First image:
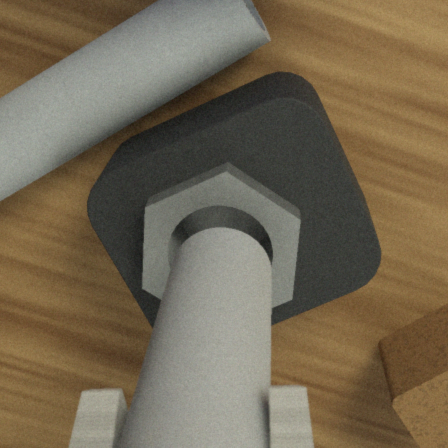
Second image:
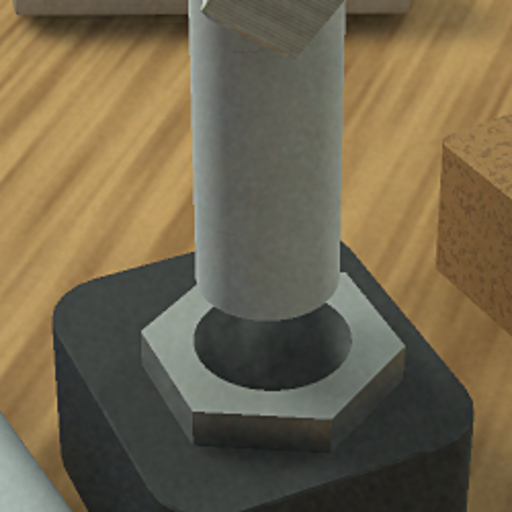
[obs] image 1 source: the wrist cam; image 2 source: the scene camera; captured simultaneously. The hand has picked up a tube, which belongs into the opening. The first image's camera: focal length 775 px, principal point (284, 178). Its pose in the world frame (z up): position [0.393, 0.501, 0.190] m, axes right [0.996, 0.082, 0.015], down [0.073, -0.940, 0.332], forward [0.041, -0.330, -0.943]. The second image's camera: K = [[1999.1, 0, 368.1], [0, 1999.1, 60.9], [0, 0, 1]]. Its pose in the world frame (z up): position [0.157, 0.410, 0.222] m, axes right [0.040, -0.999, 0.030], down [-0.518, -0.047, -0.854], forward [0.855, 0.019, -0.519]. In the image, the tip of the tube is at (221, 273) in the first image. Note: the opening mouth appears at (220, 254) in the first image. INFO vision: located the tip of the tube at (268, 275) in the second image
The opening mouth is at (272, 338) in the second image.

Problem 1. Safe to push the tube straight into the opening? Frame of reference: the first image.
Yes. It's lined up and straight, so slide it straight in.

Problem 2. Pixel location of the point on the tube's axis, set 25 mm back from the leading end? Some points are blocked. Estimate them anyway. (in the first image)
(212, 336)

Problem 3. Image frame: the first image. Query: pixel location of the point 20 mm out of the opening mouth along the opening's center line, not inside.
(213, 298)

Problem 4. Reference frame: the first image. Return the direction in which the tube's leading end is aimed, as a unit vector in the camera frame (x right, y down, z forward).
[-0.01, -0.33, 0.95]

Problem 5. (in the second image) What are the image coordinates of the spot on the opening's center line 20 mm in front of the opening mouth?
(273, 228)

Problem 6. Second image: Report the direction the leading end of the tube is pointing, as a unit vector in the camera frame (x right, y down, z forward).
[-0.02, 0.85, 0.52]

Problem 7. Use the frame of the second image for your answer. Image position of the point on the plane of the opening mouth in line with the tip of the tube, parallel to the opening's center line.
(267, 334)

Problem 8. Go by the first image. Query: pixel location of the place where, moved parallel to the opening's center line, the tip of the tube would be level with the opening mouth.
(224, 251)

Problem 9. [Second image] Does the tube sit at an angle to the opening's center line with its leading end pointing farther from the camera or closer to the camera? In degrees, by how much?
0°

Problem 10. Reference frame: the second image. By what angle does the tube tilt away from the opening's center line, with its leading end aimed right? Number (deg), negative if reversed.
0
